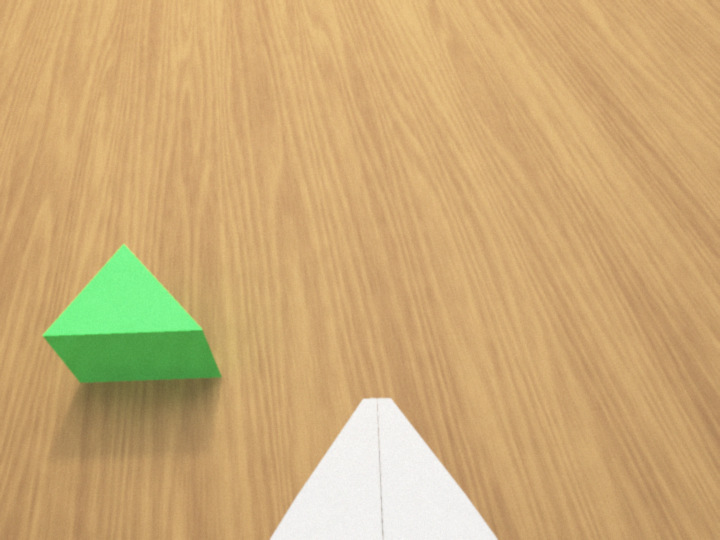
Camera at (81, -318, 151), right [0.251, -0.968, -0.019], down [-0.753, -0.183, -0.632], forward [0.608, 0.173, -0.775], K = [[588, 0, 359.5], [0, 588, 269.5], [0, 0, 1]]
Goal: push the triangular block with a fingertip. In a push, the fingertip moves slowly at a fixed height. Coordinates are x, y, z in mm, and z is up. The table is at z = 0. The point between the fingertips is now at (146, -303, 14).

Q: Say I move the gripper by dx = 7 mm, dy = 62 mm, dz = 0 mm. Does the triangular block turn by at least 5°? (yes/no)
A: no

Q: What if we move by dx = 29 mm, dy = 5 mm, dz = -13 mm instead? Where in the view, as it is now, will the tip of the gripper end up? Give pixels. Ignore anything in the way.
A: (383, 335)

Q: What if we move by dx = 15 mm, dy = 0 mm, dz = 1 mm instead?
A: (389, 356)

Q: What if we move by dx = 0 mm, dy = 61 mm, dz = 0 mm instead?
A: (158, 356)
